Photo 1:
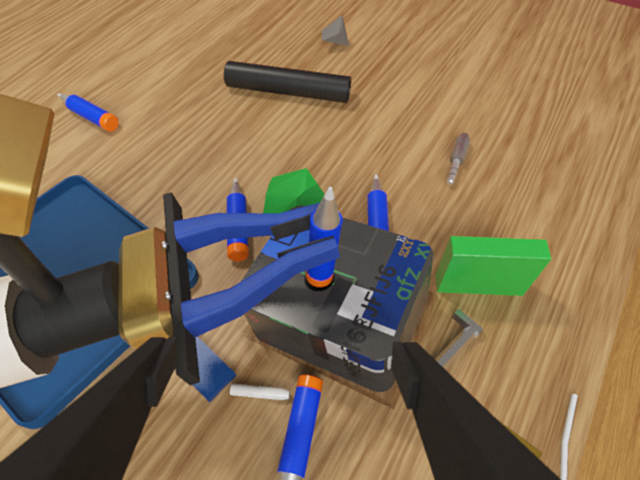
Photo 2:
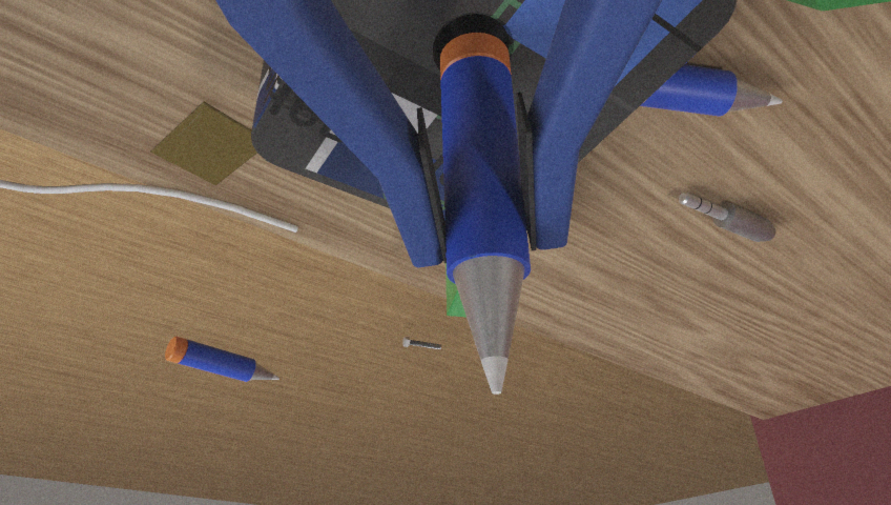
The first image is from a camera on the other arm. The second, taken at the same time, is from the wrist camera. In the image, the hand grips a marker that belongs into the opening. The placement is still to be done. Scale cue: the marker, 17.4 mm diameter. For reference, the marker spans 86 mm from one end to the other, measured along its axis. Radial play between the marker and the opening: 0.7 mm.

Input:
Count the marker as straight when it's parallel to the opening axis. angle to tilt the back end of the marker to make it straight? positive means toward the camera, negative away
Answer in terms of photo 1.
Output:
-4°
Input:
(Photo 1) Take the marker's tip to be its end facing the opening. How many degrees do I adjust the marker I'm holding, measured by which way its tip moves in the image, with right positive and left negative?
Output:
10°
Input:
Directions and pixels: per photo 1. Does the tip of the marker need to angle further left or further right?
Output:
Further right
